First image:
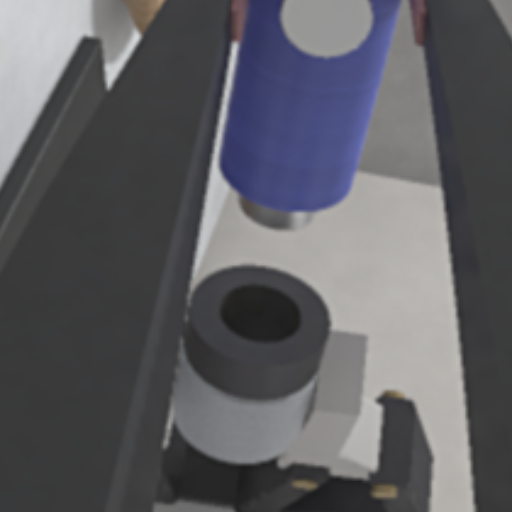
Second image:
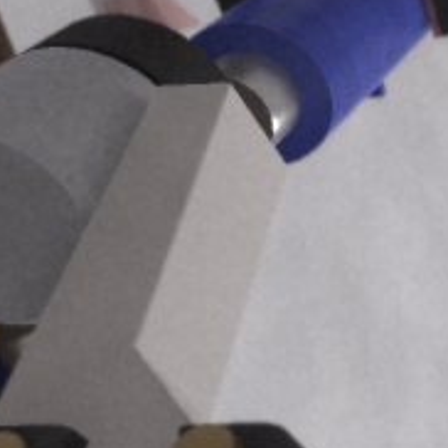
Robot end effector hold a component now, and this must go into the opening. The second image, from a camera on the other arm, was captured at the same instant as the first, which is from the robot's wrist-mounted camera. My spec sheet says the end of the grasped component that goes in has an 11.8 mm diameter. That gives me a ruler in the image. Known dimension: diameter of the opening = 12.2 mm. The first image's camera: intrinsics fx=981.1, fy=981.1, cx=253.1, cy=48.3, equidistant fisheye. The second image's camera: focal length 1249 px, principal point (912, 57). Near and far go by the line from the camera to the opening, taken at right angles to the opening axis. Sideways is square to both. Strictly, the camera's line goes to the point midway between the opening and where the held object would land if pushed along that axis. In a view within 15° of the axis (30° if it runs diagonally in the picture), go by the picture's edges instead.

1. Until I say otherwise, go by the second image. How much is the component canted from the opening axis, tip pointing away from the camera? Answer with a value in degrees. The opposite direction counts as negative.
0
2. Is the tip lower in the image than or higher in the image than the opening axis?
Lower
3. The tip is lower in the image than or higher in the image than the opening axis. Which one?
Lower
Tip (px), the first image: (277, 205)
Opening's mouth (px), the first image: (260, 313)
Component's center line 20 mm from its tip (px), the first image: (303, 88)
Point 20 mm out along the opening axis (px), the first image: (284, 207)
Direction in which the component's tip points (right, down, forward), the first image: [-0.16, 0.86, 0.48]
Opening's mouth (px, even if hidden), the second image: (138, 108)
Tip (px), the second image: (224, 120)
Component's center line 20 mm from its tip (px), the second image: (303, 52)
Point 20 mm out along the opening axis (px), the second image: (235, 35)
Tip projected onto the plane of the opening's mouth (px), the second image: (158, 178)
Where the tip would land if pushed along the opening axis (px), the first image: (261, 275)
